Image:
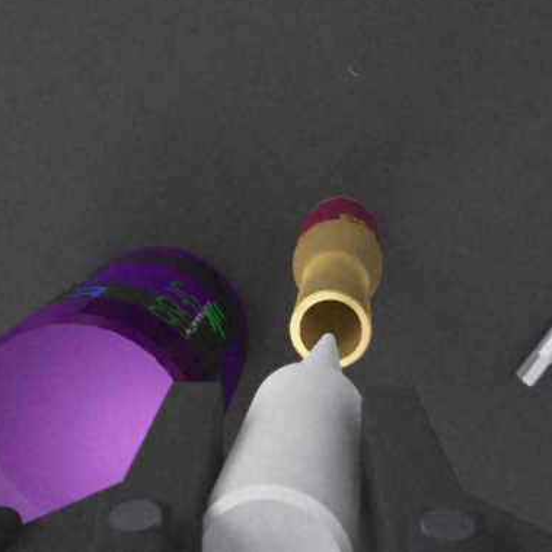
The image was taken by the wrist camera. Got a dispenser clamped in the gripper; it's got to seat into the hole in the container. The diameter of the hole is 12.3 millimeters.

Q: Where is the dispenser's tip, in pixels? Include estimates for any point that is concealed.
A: [328, 339]

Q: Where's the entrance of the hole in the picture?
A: [330, 330]

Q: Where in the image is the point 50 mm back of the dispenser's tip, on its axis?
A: [301, 445]

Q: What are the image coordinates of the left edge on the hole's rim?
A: [299, 326]

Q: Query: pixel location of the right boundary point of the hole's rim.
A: [362, 334]

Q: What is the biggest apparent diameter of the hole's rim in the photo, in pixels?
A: 64 px

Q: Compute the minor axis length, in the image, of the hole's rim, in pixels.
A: 61 px

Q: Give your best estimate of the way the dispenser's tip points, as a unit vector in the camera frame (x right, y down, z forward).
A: [0.14, -0.09, 0.99]

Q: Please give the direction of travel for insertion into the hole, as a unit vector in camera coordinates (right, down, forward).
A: [0.10, -0.09, 0.99]

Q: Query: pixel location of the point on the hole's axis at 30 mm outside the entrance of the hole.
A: [325, 381]

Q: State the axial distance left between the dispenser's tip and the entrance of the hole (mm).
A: 5.6 mm

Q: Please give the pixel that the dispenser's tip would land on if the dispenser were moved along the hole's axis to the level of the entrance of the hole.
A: [329, 331]

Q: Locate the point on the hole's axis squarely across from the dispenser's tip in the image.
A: [329, 338]

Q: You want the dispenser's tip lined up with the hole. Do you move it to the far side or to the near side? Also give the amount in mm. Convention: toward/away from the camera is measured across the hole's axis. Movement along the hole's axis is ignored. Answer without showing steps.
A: near side, 0.2 mm

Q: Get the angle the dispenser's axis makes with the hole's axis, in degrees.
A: 2°
